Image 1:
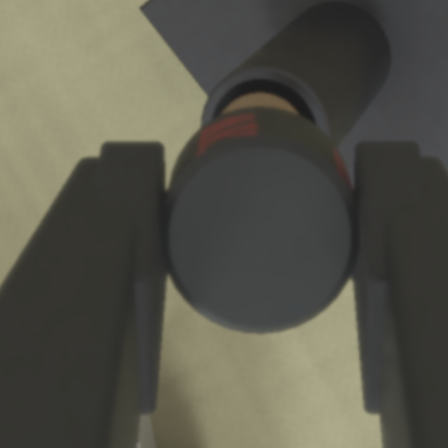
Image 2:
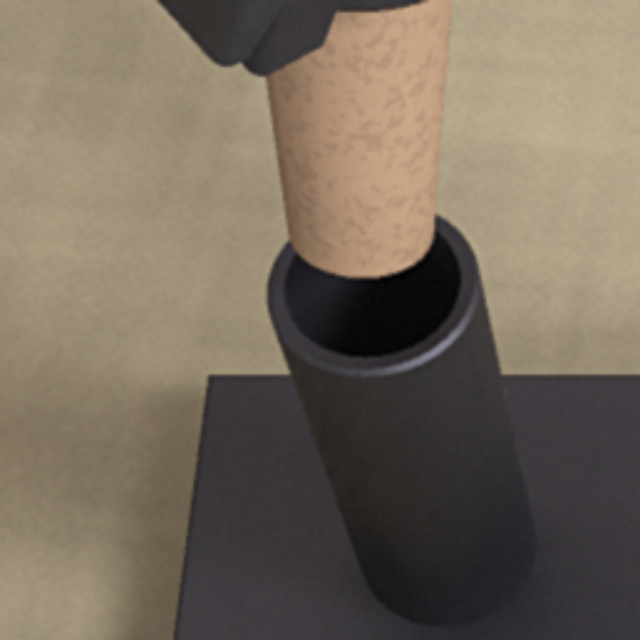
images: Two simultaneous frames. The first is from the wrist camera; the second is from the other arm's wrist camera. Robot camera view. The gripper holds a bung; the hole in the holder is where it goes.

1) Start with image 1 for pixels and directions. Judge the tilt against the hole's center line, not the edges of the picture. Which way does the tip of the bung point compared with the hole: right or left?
Left
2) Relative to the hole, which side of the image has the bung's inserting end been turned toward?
Left
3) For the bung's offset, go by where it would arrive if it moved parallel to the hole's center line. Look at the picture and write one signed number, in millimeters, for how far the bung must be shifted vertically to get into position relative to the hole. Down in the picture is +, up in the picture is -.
+1.0 mm
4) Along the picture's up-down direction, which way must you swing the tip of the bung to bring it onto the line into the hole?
Upward
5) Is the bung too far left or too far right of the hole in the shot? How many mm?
Right, 0.9 mm
